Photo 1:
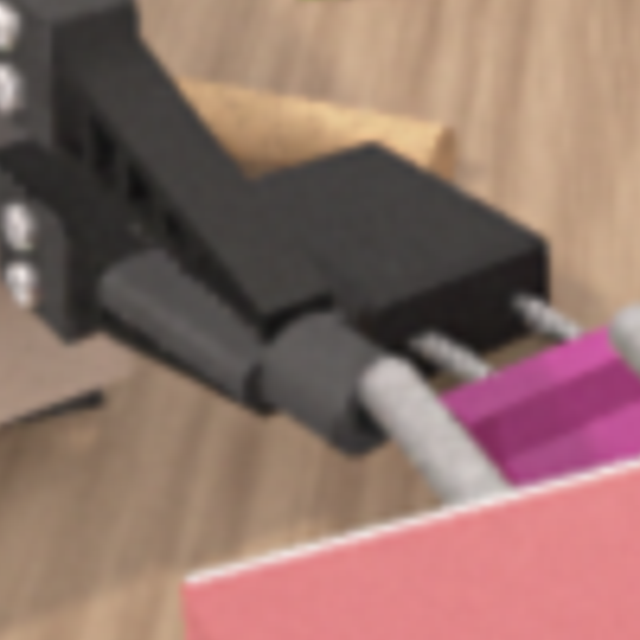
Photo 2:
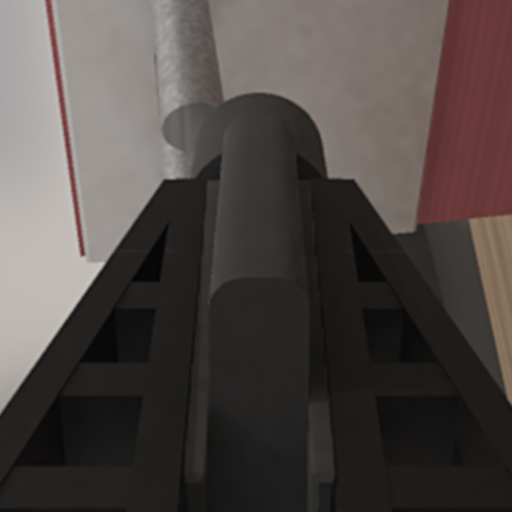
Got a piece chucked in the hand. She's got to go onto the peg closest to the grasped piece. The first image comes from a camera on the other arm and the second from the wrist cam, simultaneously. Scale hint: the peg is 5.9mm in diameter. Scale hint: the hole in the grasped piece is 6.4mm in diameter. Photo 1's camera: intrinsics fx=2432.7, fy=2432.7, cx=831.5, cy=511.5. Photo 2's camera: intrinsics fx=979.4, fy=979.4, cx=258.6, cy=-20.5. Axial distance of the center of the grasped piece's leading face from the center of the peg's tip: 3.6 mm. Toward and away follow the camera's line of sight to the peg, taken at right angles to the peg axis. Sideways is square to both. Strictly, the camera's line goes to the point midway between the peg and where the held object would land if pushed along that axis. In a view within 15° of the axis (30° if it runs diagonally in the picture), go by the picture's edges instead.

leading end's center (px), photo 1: (376, 412)
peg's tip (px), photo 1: (387, 385)
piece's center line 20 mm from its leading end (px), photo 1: (246, 324)
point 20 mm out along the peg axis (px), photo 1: (316, 297)
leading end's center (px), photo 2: (259, 151)
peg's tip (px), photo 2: (194, 127)
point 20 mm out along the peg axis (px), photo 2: (216, 316)
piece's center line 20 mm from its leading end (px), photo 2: (259, 271)
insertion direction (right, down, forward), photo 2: [-0.13, -0.57, 0.81]
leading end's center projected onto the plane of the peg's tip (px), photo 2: (253, 123)
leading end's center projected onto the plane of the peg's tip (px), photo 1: (389, 429)
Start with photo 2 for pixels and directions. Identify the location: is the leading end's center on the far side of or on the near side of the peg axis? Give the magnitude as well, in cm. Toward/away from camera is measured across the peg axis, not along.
far side, 0.06 cm
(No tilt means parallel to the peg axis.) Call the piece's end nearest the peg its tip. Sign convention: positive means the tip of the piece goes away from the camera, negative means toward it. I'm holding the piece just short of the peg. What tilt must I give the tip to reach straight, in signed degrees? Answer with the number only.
-22
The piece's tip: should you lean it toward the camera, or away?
toward
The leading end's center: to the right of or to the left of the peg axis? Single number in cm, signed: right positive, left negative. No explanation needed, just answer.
0.53
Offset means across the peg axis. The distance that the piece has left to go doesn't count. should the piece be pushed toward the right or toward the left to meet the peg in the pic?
toward the left
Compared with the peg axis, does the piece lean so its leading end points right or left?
right
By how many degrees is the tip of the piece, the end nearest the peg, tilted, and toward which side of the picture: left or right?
5° to the right
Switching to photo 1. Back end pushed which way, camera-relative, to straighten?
Away from the camera.
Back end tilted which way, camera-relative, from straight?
Toward the camera.
